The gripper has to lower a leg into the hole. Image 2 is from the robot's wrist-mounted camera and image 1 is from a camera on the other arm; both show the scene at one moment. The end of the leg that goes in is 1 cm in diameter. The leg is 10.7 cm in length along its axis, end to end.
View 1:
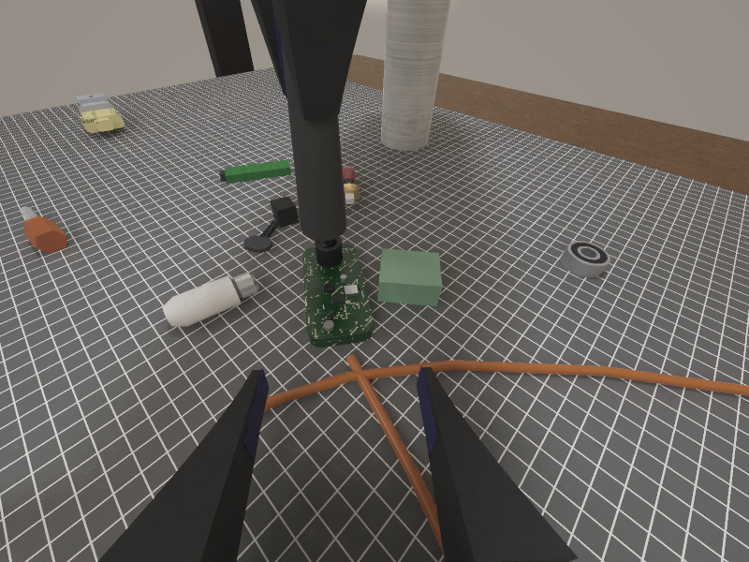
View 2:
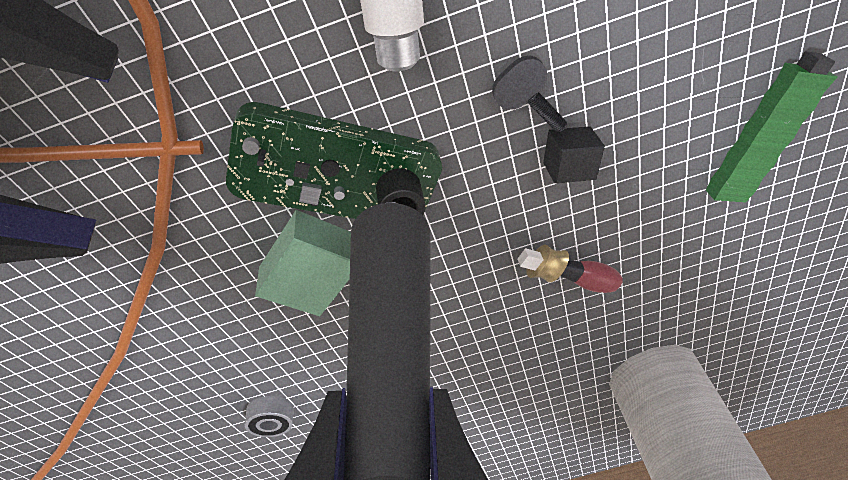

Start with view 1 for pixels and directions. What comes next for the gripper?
Swing the leg's back end 6° to the far side, pivoting on its tip. Shift the leg 0.0019 m right and 0.0057 m to the far side. Then guide it straight in.
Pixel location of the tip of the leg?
(325, 241)
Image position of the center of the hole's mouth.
(328, 241)
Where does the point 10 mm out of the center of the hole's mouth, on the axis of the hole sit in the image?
(327, 229)
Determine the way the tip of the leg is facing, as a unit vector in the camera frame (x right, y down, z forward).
[-0.03, 0.62, 0.78]
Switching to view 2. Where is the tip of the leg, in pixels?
(391, 211)
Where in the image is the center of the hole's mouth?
(402, 209)
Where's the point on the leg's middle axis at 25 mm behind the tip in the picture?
(390, 254)
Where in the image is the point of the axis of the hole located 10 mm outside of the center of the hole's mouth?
(405, 226)
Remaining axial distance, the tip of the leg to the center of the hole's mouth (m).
0.0051 m
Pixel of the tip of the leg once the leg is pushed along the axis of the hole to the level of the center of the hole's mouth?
(390, 203)
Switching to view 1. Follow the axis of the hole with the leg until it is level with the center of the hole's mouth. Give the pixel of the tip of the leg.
(325, 247)
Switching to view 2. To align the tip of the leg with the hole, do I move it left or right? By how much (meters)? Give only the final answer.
0.0043 m right
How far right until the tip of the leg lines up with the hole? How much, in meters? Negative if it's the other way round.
0.0043
